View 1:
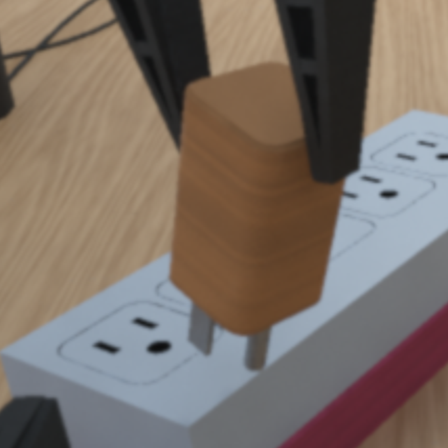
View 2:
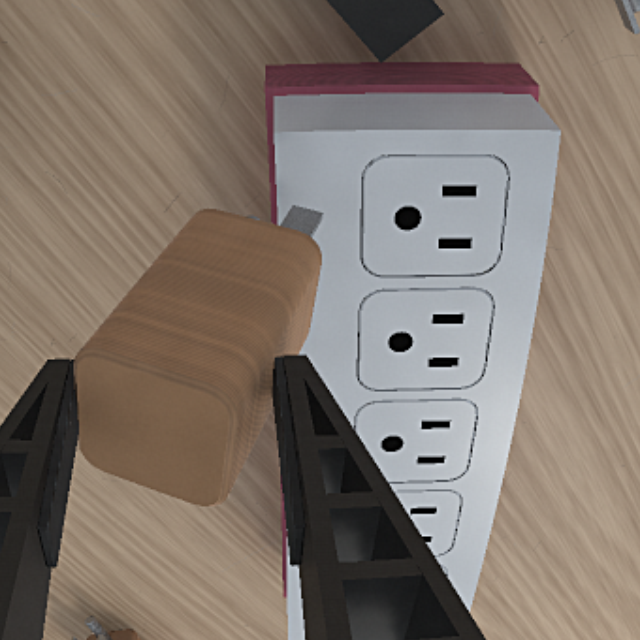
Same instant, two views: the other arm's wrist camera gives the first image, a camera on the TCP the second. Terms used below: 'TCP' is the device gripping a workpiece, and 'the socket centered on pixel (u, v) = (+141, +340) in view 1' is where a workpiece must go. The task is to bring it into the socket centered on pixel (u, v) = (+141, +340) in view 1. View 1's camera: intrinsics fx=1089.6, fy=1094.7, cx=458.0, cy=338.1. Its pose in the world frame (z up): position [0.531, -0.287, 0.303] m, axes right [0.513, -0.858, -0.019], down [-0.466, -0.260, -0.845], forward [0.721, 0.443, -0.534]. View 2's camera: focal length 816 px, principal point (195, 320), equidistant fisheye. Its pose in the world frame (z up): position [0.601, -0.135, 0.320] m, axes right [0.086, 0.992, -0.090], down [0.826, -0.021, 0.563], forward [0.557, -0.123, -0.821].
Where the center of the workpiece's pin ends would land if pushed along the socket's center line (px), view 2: (280, 212)
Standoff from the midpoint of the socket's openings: 9.0 mm

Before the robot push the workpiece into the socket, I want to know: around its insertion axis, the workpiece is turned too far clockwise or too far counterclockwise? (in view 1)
Too far clockwise

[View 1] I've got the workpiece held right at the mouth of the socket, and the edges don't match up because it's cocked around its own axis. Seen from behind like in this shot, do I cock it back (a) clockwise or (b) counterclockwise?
b
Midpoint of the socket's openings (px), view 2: (434, 217)
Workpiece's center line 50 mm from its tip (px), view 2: (185, 379)
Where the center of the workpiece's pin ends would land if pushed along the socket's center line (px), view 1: (241, 383)
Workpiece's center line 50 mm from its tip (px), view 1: (264, 162)

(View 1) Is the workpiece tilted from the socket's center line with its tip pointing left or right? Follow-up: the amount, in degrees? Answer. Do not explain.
Left, 12°

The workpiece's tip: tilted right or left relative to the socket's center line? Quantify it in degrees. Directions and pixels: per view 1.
Left, 12°
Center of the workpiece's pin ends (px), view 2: (280, 231)
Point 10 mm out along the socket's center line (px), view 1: (134, 305)
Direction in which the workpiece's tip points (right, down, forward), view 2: [0.38, -0.55, 0.75]

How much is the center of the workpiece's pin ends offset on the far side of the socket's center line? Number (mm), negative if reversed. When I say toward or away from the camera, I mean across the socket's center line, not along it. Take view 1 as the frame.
-26.3
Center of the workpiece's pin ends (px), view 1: (236, 350)

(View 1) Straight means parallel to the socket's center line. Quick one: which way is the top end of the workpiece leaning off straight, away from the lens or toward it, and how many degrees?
Toward the lens, 13°

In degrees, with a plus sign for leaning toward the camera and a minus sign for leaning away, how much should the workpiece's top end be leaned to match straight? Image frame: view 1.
-13°
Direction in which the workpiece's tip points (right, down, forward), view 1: [-0.24, 0.73, 0.64]
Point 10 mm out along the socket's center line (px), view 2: (442, 240)

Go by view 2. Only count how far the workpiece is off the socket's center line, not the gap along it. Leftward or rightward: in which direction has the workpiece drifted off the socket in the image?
Leftward
